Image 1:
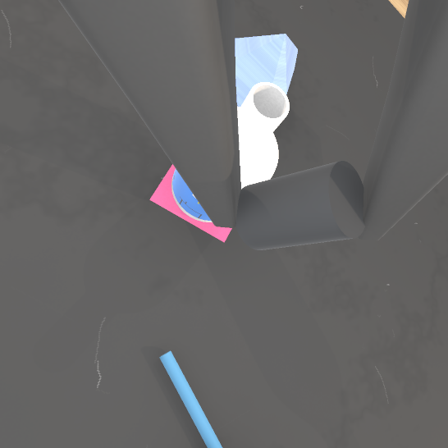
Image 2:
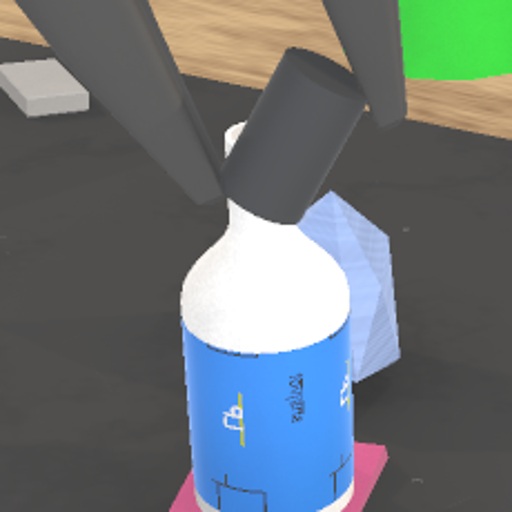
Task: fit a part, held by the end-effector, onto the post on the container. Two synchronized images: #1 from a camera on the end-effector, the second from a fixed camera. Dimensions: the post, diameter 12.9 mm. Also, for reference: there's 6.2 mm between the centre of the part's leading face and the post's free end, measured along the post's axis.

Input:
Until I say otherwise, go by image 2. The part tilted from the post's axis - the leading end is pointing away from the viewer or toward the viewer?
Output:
Toward
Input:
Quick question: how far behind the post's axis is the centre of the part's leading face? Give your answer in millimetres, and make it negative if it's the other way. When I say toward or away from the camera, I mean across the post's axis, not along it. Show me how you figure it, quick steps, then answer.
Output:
Image 2: leading end at [258, 198], post at [257, 134]
Image 1: leading end at [256, 217], post at [269, 101]
Let g be the gap along the axis, d the offset away from image 2's camera, and s the offset to the right in image 2
s ≈ -0.3 mm
In image 2 it looks -11.7 mm out along the axis: 0.89 g + 0.45 d = -11.7
In image 1 it looks -25.0 mm out along the axis: 0.59 g + 0.75 d + 0.31 s = -25.0
Solving: g = 6.1 mm, d = -38.0 mm
Answer: -38.0
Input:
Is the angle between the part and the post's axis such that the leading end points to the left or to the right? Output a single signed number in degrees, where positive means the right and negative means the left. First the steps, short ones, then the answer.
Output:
Leading end at [258, 198]
20 mm back along its center line: [309, 107]
If it were straight, that would be at [253, 99]
The difference has a component of 55.6 px to the right
At about 5.69 px/mm, that's 55.6 / 5.69 = 9.8 mm
Its back end leans asin(9.8 / 20) = 29° that way, so its leading end points to the left
Answer: -29
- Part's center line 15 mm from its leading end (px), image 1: [303, 208]
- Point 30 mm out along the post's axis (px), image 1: [315, 37]
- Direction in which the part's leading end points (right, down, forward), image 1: [-0.80, 0.12, 0.59]
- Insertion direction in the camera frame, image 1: [-0.40, 0.19, 0.90]
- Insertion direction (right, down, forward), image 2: [-0.04, 0.86, 0.51]
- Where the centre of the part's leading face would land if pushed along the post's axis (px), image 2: [260, 228]
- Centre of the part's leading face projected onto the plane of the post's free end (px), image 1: [248, 222]
